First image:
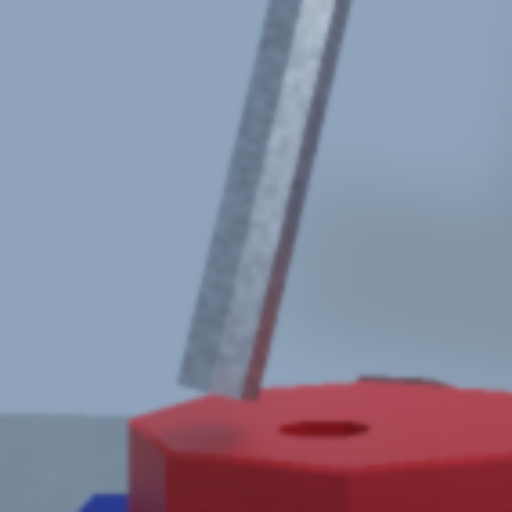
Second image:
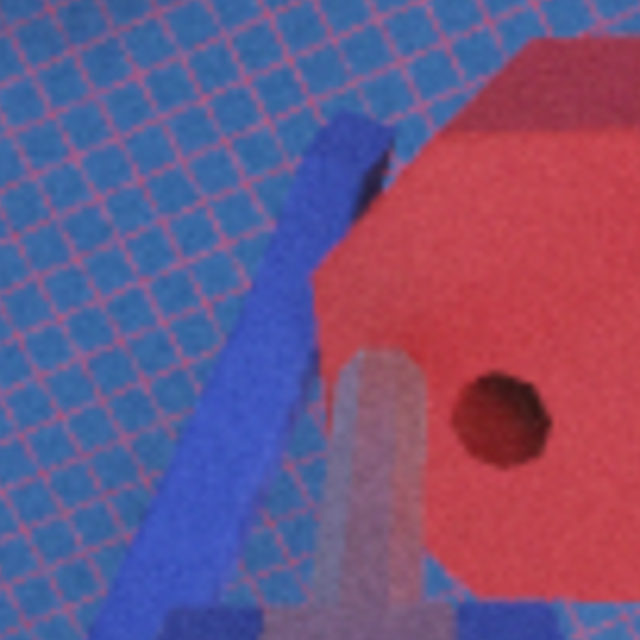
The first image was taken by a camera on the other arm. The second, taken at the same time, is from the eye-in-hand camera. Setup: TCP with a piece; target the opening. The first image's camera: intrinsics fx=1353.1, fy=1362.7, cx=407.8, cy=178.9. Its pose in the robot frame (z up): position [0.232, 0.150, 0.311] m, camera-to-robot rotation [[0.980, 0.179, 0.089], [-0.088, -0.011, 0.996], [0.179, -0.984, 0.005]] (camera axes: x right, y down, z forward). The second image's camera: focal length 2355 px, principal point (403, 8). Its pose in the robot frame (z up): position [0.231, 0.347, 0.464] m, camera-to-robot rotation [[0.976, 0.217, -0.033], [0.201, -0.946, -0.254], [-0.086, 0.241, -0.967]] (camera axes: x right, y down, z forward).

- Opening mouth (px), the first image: (323, 429)
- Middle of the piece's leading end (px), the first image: (217, 392)
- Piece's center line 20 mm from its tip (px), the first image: (269, 172)
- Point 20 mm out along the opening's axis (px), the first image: (323, 201)
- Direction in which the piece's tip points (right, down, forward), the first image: [-0.22, 0.97, -0.12]
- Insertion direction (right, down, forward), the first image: [0.00, 1.00, 0.01]
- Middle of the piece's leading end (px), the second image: (382, 389)
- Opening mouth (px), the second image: (501, 421)
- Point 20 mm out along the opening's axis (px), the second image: (439, 521)
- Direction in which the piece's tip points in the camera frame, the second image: [0.01, -0.15, 0.99]
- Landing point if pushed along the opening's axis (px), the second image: (392, 375)
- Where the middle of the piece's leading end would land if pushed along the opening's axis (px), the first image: (217, 428)
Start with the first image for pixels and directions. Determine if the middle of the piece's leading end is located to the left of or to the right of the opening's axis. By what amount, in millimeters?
Left, 9 mm
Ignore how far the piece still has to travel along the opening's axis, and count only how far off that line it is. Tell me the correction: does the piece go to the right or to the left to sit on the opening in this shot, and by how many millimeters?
To the right, 9 millimeters
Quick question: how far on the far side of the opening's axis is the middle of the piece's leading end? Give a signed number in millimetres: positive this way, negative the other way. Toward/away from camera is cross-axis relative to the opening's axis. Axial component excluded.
1
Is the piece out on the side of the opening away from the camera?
Yes
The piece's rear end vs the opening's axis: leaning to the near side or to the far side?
Far side
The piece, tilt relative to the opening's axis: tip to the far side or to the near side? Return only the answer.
Near side
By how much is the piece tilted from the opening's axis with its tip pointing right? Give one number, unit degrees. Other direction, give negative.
-13.4
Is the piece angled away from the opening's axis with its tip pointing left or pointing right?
Left
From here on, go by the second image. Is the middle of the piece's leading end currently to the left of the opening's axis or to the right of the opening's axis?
Left
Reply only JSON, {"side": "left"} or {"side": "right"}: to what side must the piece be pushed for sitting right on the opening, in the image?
{"side": "right"}
